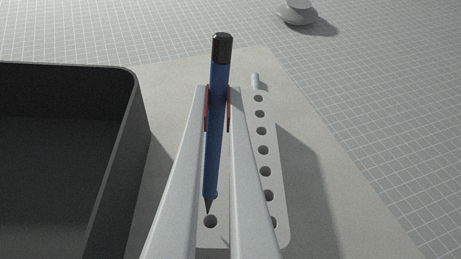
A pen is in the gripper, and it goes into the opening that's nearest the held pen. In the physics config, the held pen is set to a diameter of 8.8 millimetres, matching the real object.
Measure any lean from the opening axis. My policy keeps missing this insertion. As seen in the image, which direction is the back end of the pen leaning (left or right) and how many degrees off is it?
Right, 3 degrees
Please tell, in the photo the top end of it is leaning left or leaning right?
right
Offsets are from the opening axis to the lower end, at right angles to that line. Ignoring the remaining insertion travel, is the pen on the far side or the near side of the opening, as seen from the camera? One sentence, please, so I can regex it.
It is on the far side.
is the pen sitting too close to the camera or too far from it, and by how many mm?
too far from the camera, 2 mm
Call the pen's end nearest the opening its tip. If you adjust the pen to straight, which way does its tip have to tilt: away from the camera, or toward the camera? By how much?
Away from the camera, 14 degrees
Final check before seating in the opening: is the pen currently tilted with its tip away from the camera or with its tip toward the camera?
It is tilted with its tip 14° toward the camera.
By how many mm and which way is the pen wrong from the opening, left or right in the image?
2 mm left
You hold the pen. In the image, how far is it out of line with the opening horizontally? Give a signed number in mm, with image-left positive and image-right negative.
+2 mm
